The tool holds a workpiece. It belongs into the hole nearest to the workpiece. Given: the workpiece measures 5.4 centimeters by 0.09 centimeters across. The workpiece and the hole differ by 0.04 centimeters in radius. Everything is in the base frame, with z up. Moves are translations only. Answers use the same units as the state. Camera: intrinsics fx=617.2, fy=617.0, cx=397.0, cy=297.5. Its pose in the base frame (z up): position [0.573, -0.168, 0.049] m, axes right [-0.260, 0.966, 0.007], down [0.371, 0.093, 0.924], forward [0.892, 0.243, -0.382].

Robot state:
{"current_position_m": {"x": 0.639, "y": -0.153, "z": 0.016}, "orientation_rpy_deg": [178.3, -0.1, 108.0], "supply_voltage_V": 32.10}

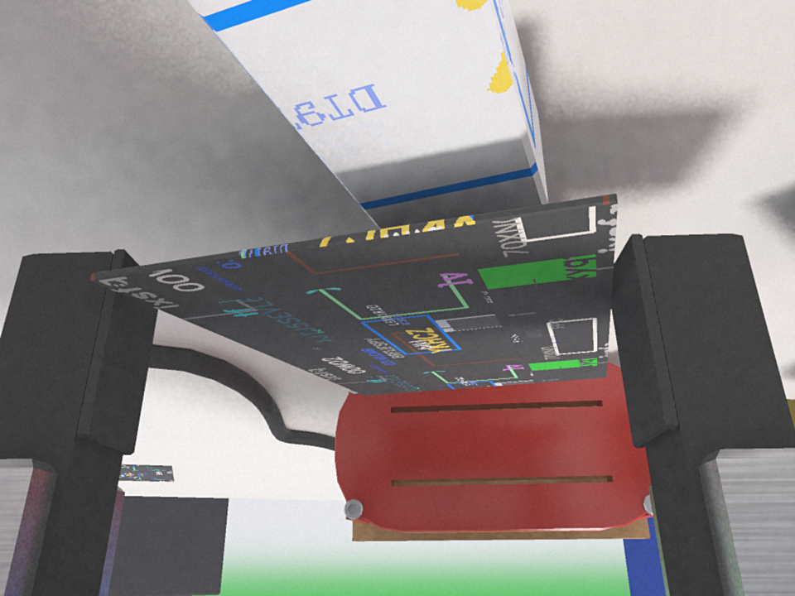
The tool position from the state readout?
{"x": 0.639, "y": -0.153, "z": 0.016}
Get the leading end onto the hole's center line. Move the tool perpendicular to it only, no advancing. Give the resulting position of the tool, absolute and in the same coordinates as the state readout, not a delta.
{"x": 0.637, "y": -0.149, "z": 0.015}
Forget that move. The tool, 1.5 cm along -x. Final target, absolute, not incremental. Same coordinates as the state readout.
{"x": 0.624, "y": -0.153, "z": 0.016}
